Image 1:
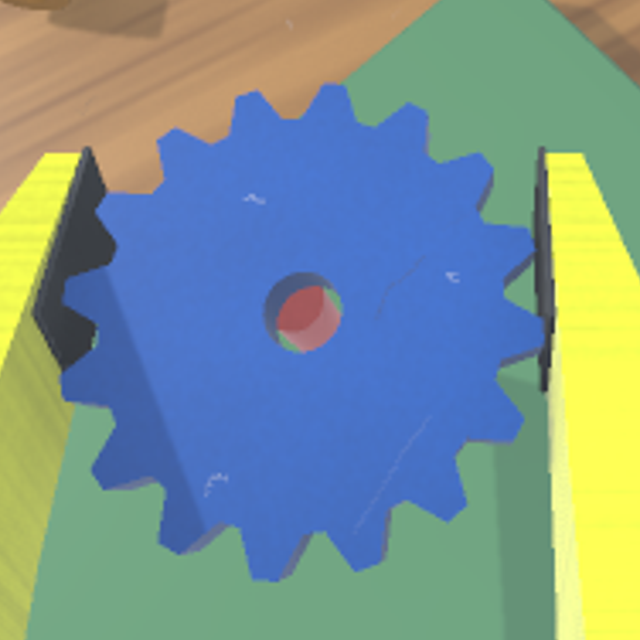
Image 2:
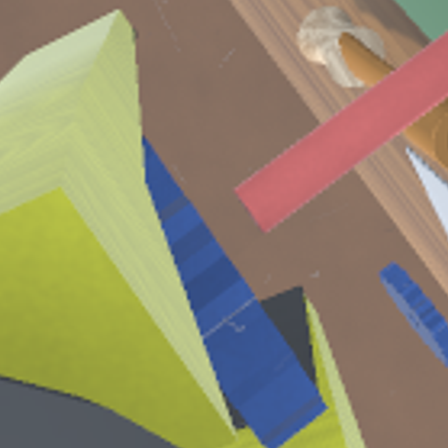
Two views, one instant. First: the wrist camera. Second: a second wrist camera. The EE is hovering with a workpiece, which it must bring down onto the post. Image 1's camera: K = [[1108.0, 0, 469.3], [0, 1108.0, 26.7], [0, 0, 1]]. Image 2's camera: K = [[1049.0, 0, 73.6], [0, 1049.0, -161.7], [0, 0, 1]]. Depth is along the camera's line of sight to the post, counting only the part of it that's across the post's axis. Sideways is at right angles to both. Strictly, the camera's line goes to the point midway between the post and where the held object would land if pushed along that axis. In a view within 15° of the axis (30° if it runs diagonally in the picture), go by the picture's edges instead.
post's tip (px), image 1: (293, 300)
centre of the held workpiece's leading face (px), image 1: (313, 323)
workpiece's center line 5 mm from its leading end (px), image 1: (306, 315)
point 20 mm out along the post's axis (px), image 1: (254, 256)
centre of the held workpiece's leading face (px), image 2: (207, 234)
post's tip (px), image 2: (248, 211)
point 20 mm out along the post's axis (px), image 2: (104, 319)
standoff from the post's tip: 5.3 mm
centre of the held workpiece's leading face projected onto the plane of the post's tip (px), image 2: (246, 205)
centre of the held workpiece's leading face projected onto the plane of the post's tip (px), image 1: (321, 332)
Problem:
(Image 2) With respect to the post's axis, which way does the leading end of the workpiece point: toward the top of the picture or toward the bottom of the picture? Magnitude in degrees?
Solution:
0°
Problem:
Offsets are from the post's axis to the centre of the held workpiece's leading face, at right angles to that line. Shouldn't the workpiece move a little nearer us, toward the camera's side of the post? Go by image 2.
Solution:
No
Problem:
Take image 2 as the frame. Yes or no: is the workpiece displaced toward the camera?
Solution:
Yes
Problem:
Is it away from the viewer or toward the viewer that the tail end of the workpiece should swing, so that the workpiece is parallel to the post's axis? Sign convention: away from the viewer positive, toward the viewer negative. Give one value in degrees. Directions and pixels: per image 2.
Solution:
1
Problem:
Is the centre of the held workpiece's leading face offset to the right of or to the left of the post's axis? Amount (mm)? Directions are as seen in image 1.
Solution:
2.8 mm right
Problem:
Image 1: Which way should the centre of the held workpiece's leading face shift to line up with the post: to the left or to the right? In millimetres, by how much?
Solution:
2.8 mm left
